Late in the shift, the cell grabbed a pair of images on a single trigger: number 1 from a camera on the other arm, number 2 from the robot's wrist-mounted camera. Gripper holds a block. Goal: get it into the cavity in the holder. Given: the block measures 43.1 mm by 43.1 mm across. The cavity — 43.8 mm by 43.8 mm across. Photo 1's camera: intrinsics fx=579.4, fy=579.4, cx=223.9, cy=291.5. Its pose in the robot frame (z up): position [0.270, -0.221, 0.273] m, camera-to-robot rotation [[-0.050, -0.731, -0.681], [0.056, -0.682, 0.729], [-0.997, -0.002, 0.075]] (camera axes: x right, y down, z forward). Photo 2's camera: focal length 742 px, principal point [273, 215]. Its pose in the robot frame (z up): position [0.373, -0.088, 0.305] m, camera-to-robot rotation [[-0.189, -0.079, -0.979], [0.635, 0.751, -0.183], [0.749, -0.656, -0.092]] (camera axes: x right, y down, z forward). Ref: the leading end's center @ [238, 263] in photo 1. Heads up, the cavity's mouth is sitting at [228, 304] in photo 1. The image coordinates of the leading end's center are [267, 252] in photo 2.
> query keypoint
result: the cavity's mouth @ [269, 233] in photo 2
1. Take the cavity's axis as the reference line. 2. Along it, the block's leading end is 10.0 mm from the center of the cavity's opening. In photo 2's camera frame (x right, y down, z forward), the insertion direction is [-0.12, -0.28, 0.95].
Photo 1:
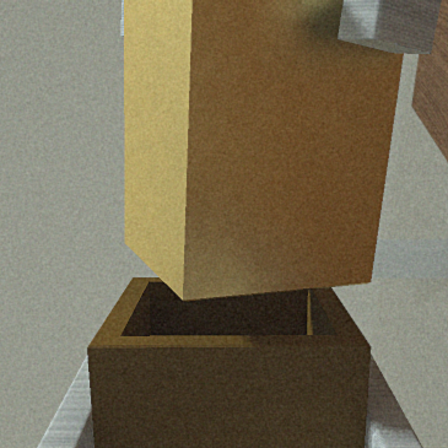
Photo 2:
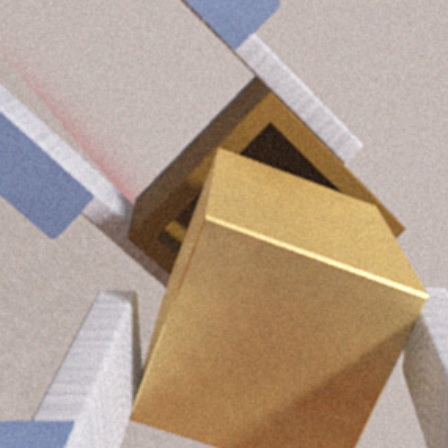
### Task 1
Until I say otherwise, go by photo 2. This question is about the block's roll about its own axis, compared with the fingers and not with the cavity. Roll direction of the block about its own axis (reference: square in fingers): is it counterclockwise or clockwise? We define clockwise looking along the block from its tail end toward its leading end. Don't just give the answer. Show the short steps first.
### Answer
Across its leading end, its midline runs from [191, 224] to [341, 278]
Square in the fingers, that would run from [187, 253] to [348, 250]
So it's rolled about 22° clockwise
Answer: Clockwise
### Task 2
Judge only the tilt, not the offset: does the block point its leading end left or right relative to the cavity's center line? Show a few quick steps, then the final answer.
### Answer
Leading end at [267, 252]
50 mm back along its center line: [273, 336]
If it were straight, that would be at [295, 335]
The difference has a component of 20.8 px left
At about 5.06 px/mm, that's 20.8 / 5.06 = 4.1 mm
Its tail end leans asin(4.1 / 50) = 5° that way, so its leading end points right
Answer: Right
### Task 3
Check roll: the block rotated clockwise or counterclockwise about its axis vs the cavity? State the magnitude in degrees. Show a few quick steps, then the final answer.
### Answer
Across its leading end, its midline runs from [191, 224] to [341, 278]
Matched to the cavity, that would run from [209, 197] to [323, 304]
So it's rolled about 24° counterclockwise
Answer: 24° counterclockwise
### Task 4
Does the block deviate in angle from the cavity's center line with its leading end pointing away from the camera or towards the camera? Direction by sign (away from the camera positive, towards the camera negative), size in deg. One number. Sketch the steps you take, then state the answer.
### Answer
If it were straight, the block would be seen about 20° from end-on
It's seen about 19° from end-on
Its tail end leans 20 - 19 = 1° towards the camera, so its leading end points away from the camera
Answer: +1
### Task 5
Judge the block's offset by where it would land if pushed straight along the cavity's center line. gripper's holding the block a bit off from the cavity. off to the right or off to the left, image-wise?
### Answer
to the left
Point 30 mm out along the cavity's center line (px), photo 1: [227, 176]
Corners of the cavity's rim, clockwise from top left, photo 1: [148, 281], [308, 280], [337, 335], [120, 336]
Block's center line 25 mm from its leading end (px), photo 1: [245, 153]
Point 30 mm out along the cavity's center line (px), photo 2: [284, 273]
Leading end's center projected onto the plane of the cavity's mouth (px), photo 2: [263, 239]
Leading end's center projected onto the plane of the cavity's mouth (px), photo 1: [238, 304]
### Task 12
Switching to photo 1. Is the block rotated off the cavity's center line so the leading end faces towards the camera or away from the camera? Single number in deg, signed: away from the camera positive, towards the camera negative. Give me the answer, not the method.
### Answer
+4
